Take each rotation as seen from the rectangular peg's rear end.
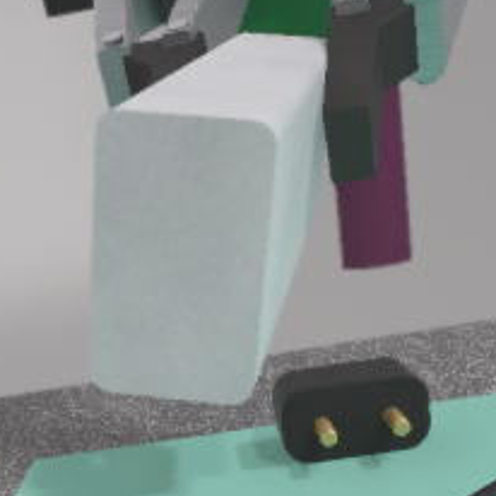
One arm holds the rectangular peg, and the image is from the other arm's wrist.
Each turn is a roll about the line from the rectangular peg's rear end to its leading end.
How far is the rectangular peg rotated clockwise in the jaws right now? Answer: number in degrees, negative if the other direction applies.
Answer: -13
